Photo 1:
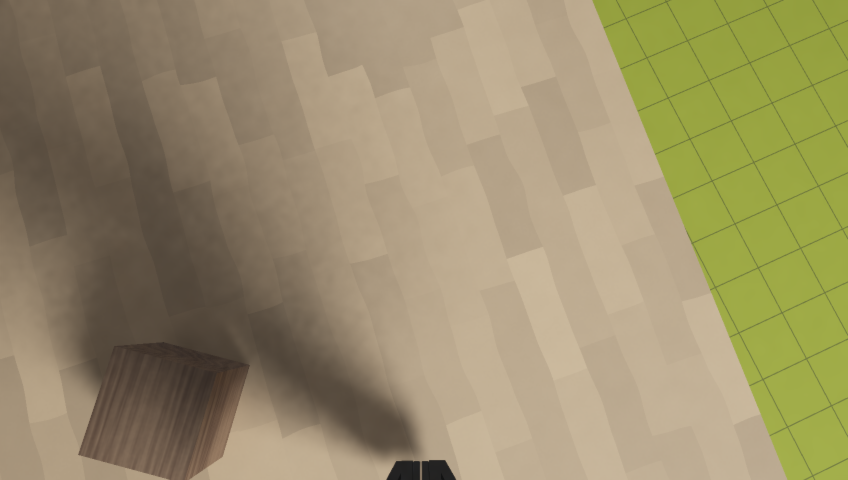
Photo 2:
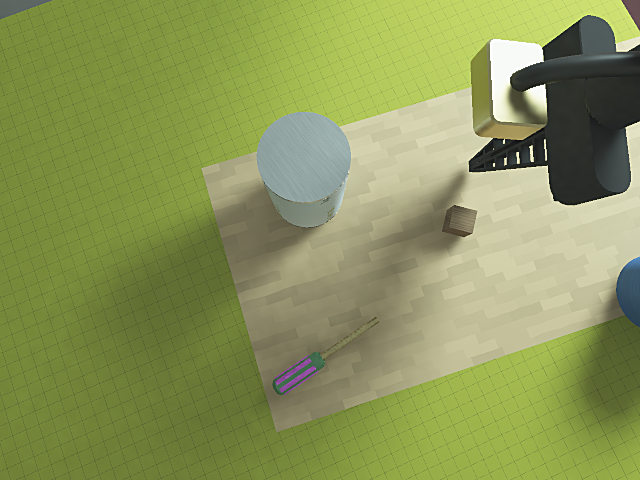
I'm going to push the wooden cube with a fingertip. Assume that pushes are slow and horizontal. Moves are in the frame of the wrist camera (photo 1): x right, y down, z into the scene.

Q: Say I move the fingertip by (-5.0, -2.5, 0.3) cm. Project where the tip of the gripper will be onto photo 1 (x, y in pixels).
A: (216, 368)

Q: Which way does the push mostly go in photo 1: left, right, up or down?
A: left

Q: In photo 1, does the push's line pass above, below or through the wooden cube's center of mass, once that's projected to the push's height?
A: Above it

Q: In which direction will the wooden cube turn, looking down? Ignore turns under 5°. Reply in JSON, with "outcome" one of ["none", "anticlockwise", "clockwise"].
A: {"outcome": "anticlockwise"}
